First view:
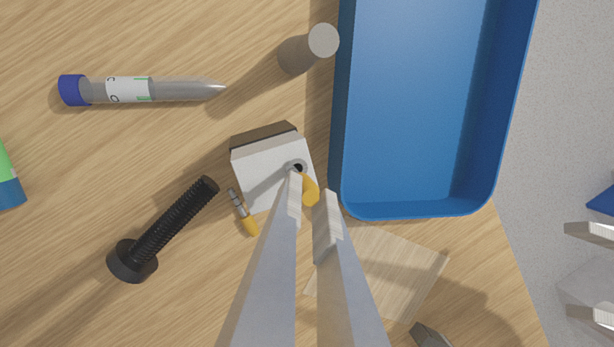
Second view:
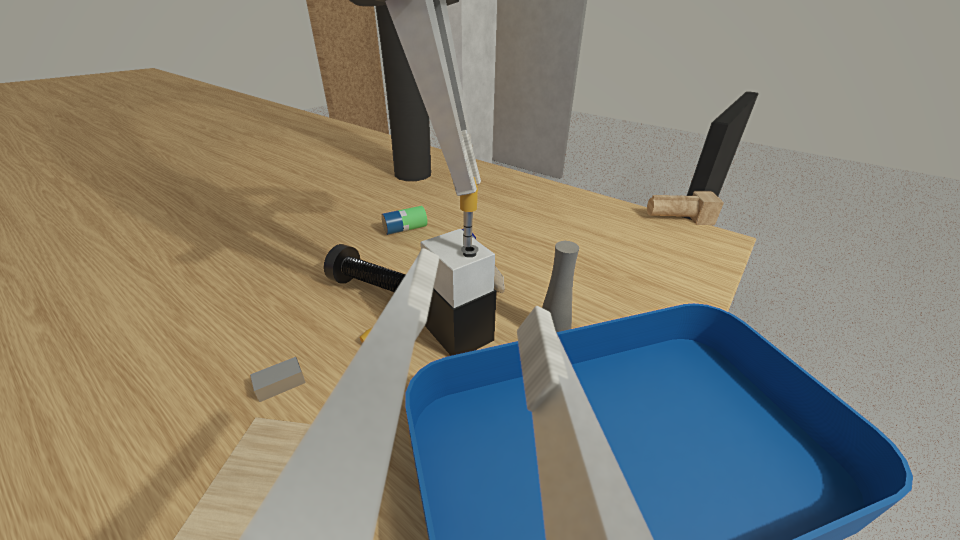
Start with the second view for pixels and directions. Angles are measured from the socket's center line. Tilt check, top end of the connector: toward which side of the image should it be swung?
Left
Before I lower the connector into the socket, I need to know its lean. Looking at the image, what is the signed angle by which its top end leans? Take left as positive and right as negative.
-2°
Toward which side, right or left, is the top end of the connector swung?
right
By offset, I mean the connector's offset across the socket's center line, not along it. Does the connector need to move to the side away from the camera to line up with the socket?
No
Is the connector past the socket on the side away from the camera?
Yes
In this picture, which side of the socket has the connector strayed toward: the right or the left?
It has strayed toward the left.
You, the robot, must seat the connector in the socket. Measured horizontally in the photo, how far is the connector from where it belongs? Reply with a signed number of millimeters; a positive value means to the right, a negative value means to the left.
-1.7 mm
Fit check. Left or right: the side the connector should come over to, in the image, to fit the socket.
Right
